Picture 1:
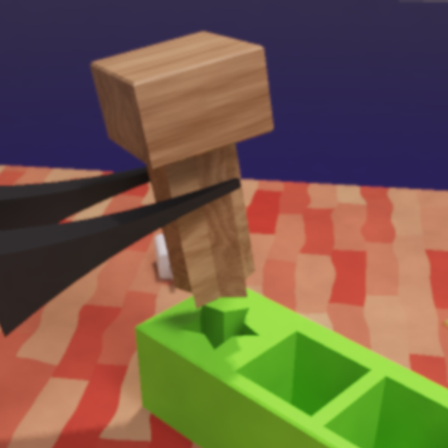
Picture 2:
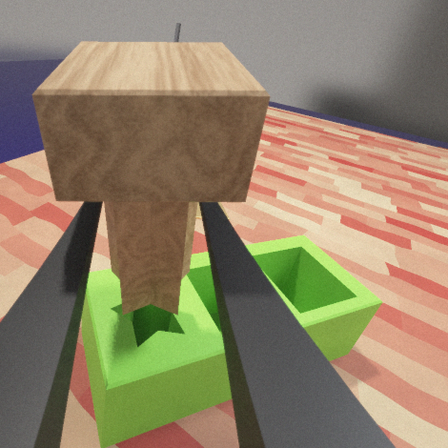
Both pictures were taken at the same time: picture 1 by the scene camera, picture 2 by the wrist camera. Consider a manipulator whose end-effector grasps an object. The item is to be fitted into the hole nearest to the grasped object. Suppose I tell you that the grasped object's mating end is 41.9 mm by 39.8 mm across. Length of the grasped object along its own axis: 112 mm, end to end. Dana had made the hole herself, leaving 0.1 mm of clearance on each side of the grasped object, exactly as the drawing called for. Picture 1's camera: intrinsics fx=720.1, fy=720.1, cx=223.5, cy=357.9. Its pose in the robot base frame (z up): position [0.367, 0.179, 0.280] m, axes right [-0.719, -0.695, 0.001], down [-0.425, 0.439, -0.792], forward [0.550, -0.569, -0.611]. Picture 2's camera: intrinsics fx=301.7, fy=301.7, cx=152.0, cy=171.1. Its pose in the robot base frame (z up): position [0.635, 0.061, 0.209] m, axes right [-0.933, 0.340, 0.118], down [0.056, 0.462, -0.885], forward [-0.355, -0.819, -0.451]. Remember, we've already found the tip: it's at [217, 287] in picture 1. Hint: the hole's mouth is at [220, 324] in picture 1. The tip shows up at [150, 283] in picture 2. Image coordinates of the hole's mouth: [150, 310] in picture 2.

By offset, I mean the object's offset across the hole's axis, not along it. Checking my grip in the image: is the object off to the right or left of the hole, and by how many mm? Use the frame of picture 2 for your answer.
Left, 2.3 mm
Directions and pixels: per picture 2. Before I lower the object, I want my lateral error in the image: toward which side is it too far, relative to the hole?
The left.
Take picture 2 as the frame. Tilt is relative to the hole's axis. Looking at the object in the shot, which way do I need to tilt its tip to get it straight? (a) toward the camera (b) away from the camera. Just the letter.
a
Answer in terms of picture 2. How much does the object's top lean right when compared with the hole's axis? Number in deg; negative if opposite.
-5
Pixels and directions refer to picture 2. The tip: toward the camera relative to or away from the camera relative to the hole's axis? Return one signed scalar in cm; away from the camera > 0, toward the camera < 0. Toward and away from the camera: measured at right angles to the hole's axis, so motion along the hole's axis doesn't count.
-0.10
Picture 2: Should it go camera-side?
No.
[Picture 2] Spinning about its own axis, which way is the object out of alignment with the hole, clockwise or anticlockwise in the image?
It's out clockwise.
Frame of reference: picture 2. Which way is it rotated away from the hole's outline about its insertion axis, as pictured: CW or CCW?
CW
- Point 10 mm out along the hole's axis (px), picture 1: [220, 308]
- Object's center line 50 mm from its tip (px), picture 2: [150, 211]
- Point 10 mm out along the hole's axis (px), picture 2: [152, 298]
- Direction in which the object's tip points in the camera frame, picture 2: [-0.01, 0.83, 0.56]
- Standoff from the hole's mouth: 2.14 cm
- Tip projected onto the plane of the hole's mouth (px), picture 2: [146, 311]
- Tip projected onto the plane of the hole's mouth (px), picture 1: [217, 322]
